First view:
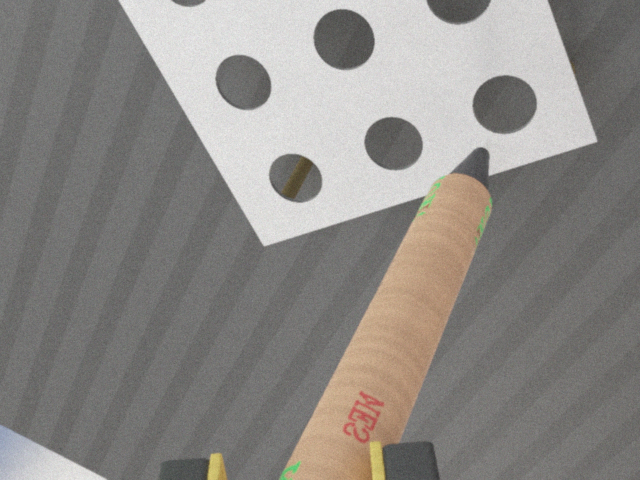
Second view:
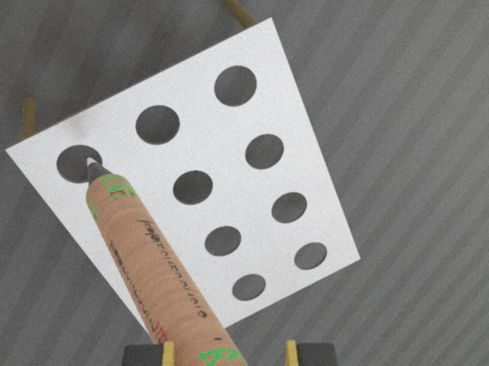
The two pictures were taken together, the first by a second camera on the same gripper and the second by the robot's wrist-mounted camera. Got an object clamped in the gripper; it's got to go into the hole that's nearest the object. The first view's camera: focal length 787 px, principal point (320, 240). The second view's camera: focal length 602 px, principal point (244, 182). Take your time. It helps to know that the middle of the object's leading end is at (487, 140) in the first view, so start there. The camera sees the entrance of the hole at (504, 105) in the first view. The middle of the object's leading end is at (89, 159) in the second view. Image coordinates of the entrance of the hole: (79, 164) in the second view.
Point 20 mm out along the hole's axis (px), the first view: (500, 138)
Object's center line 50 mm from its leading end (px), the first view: (433, 258)
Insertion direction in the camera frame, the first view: [0.24, -0.53, 0.81]
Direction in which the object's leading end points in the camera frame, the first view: [0.38, -0.58, 0.72]
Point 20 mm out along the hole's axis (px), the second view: (83, 193)
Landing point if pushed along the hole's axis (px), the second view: (87, 148)
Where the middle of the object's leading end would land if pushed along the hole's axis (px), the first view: (489, 127)

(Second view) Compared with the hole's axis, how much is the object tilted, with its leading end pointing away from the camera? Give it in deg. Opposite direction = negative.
+5

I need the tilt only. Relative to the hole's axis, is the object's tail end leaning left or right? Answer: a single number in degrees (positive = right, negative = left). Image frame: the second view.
+9

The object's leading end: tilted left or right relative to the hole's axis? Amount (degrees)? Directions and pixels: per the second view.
Left, 9°

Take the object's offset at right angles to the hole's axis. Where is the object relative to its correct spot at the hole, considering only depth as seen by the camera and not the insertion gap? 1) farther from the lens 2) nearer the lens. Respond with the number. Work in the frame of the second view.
2

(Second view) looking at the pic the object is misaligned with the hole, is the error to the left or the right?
to the right

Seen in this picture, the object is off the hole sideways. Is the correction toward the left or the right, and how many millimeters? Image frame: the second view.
Toward the left, 3.5 mm

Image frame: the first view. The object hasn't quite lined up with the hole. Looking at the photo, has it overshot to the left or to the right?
It has overshot to the left.
